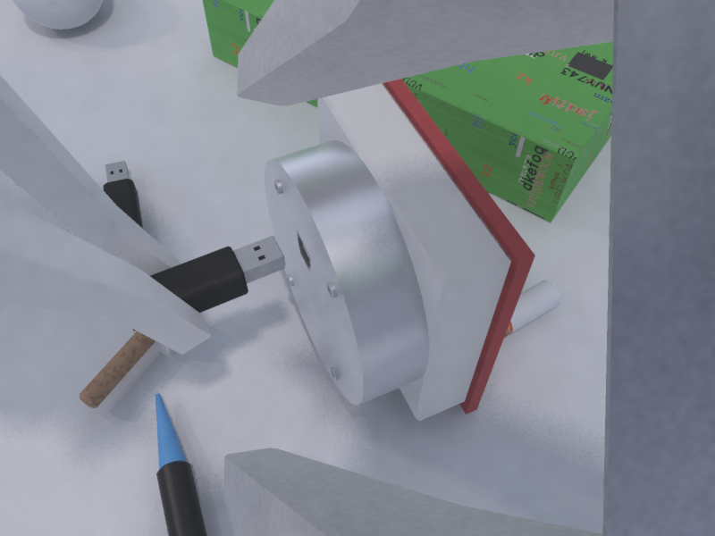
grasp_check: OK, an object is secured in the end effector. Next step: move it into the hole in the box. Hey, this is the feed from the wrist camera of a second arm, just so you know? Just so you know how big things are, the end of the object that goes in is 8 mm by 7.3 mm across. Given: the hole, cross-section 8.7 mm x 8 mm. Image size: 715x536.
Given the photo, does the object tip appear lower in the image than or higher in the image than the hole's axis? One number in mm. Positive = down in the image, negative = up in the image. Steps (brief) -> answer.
Tip at (280, 253), hole at (304, 252)
Gap along the axis ≈ 6.5 mm
Pushed straight in, it lands at (302, 245)
Its miss has a component of 7.1 px up in the image
Scale that way ≈ 3.56 px/mm
Offset = 7.1 / 3.56 = 2.0 mm
Answer: -2.0
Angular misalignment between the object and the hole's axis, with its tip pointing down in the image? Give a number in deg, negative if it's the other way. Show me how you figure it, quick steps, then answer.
Tip at (280, 253)
20 mm back along its center line: (211, 280)
If it were straight, that would be at (210, 277)
The difference has a component of 2.9 px down in the image
At about 3.7 px/mm, that's 2.9 / 3.7 = 0.8 mm
Its tail end leans asin(0.8 / 20) = 2° that way, so its tip points up in the image
Answer: -2
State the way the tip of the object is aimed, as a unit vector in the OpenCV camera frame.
[0.90, -0.37, 0.25]
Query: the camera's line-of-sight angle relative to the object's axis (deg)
81°
